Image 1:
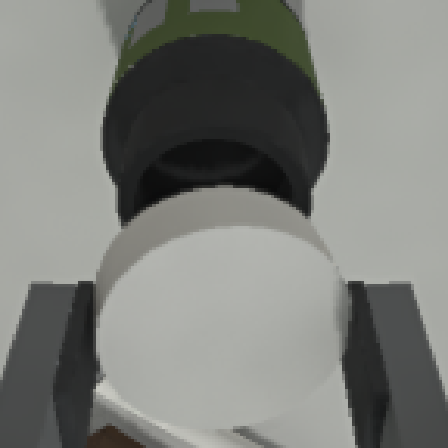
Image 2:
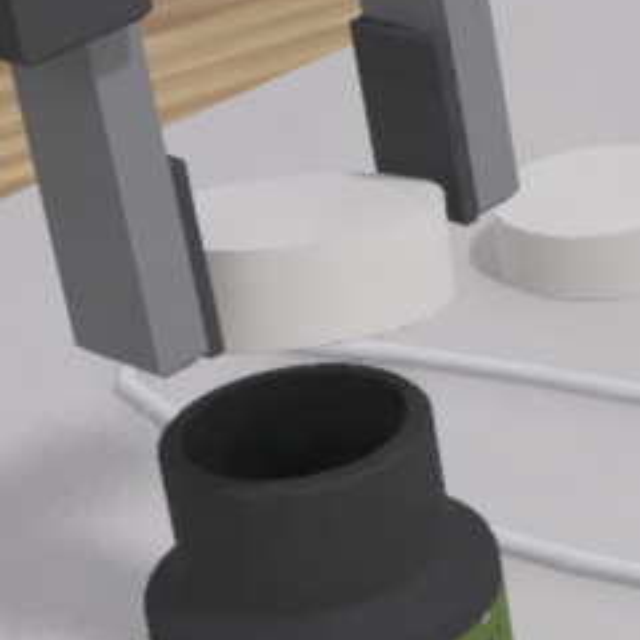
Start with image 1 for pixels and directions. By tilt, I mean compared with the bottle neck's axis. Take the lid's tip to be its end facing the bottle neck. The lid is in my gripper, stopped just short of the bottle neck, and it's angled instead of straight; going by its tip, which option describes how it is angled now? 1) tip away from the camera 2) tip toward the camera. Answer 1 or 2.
1

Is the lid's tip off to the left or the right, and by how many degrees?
The left, 9°

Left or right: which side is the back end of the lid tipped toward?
Right

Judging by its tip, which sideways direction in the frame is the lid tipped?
Left

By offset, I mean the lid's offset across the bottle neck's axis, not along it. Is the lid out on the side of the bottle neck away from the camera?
Yes

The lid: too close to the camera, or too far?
Too far
